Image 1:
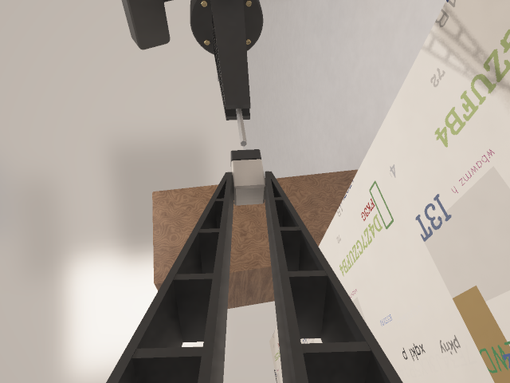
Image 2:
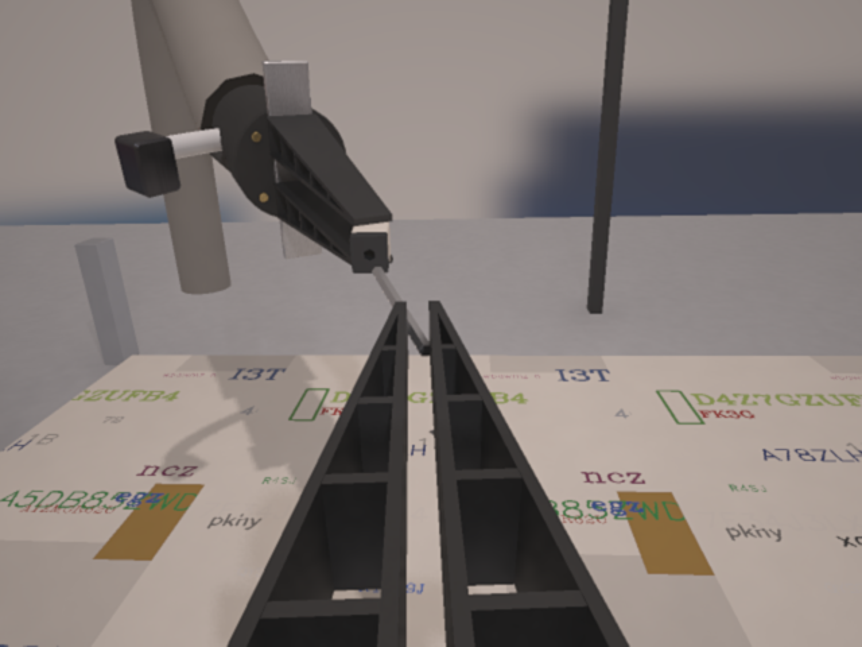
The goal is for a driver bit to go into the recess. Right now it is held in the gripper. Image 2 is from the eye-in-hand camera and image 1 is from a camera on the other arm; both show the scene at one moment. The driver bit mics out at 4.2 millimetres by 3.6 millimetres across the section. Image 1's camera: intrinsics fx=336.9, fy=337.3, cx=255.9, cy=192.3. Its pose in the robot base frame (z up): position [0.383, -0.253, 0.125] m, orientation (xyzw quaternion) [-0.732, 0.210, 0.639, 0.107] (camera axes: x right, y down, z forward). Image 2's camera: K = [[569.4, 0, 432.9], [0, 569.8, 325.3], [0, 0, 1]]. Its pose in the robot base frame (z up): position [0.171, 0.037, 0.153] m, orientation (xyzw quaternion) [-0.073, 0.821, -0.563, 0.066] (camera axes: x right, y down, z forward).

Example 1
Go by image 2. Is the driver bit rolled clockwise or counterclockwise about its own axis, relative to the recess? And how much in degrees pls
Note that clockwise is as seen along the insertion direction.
Hard to tell from this view: somewhere between 0.0° and 29.0° counterclockwise. A closer look or another angle would help.

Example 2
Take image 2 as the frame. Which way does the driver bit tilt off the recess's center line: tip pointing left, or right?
Left

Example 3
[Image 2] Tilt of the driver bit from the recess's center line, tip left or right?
Left
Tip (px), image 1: (243, 143)
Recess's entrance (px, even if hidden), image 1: (245, 159)
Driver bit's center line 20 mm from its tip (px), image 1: (241, 128)
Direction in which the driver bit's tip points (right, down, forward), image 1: [0.10, 0.58, -0.81]
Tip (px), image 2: (377, 271)
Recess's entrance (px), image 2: (369, 255)
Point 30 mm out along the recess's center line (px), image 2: (363, 283)
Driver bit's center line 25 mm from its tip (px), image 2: (394, 298)
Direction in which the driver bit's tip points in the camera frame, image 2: [-0.29, -0.42, 0.86]
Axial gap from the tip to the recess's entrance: 16 mm
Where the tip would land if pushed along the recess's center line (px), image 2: (379, 256)
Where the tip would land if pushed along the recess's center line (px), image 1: (246, 165)
